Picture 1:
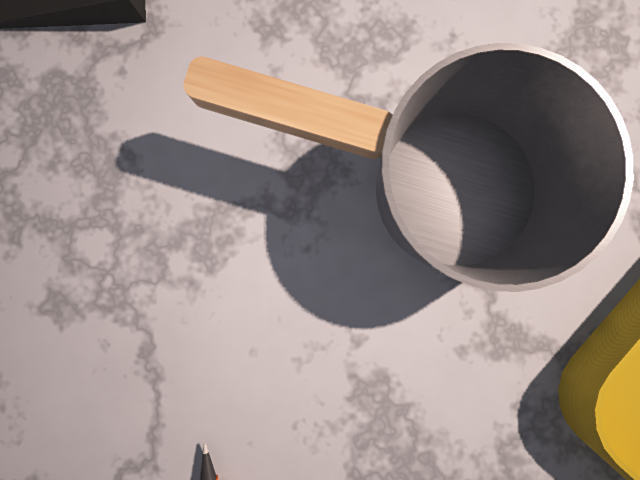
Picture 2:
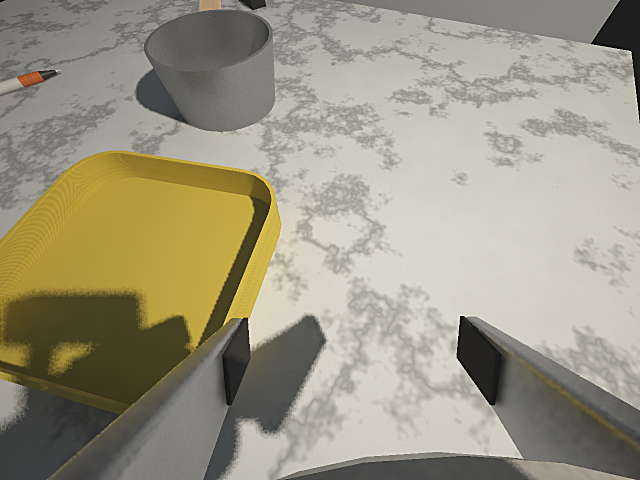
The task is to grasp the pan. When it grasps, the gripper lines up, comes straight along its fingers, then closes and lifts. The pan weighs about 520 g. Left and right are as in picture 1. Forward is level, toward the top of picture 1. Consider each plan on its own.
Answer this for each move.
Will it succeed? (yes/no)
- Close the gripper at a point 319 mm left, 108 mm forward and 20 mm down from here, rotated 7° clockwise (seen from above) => no
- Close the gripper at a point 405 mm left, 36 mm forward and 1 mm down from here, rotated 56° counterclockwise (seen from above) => no
